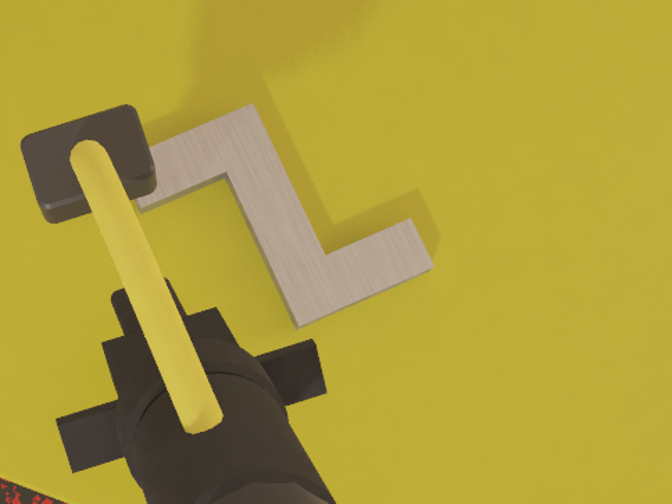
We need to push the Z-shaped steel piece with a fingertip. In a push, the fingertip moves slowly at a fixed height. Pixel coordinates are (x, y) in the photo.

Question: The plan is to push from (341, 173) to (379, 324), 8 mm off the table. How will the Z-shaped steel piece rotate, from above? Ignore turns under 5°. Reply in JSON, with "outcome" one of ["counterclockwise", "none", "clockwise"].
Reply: {"outcome": "clockwise"}

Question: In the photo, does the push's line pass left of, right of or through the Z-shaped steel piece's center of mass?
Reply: Right of it

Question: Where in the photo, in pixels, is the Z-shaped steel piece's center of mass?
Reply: (274, 216)

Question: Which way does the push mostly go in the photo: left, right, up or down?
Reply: down
